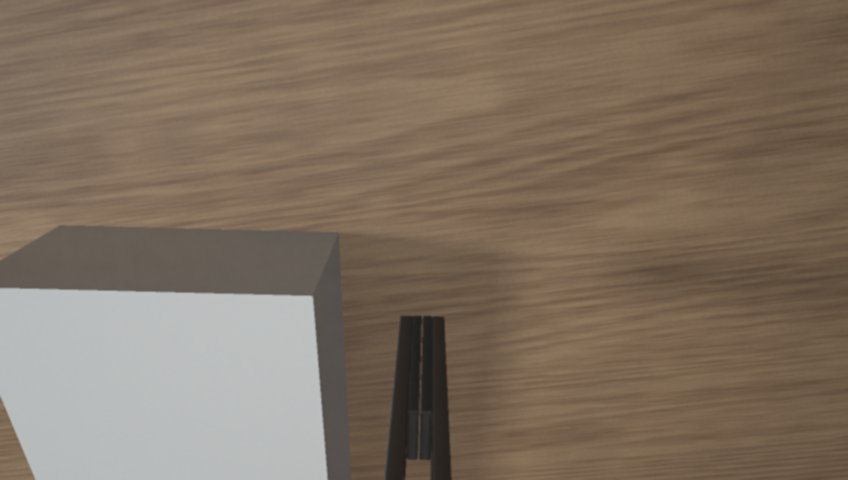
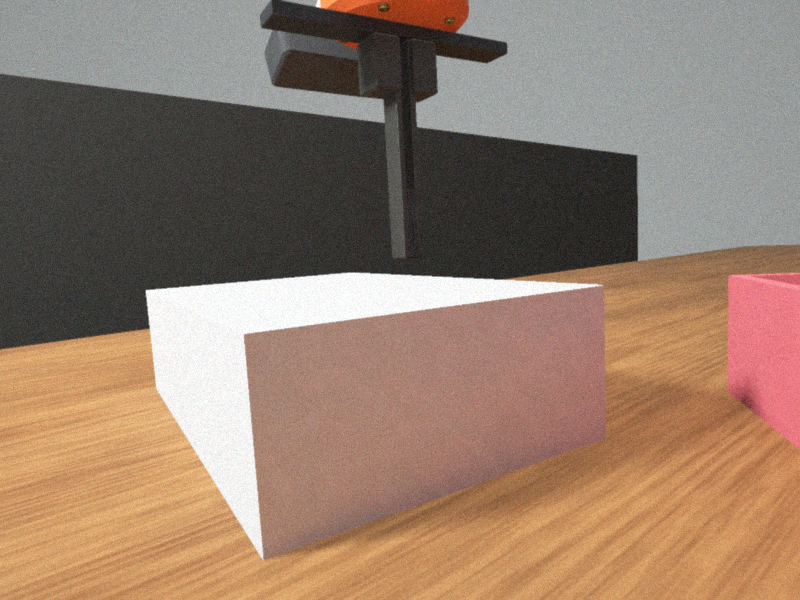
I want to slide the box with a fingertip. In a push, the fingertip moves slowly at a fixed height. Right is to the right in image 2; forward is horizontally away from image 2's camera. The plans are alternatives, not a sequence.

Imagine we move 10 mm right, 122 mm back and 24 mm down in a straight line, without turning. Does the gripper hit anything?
Yes.

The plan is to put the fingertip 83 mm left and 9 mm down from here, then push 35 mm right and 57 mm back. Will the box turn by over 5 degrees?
No

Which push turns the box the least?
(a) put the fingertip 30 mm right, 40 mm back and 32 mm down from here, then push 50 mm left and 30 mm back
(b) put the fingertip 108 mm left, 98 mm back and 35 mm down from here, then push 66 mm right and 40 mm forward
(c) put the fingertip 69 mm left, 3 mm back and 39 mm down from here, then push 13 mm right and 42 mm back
(c)

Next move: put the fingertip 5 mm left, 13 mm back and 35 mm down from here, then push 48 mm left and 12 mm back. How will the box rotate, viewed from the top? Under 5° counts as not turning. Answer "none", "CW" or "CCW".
CCW

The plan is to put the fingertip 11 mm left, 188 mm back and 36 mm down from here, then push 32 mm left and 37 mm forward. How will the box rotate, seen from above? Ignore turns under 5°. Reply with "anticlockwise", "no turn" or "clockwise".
clockwise

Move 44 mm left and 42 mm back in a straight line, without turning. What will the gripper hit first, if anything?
Nothing
